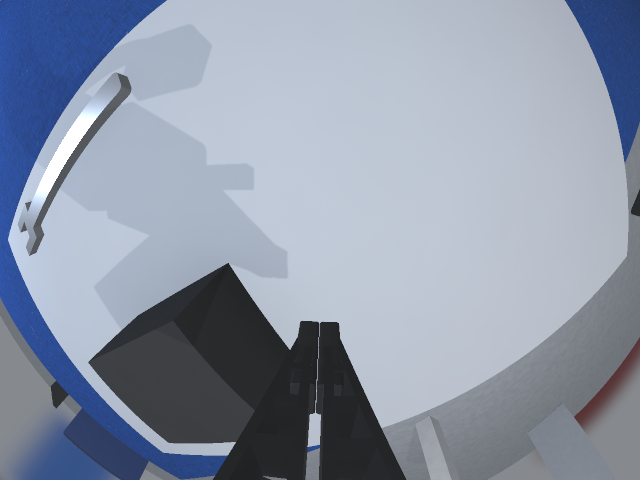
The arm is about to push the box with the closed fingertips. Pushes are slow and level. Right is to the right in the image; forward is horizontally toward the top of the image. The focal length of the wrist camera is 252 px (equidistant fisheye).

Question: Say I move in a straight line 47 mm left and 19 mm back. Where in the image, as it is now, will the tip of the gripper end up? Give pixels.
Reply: (221, 359)

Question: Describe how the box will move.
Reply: It slides along with almost no turn.

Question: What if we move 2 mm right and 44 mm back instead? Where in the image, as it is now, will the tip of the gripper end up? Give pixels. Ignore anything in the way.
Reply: (322, 400)

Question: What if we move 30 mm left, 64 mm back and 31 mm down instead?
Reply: (274, 380)

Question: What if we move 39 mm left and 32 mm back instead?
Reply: (242, 380)

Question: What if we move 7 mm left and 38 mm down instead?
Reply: (307, 293)
